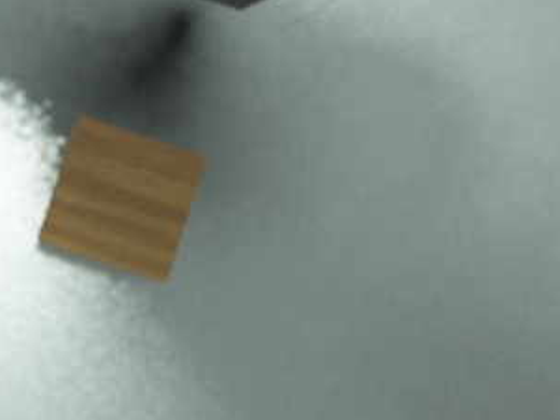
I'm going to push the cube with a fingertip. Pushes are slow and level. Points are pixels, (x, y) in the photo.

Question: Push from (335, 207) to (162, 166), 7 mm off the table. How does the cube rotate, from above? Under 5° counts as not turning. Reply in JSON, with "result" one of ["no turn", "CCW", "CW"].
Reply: {"result": "CCW"}
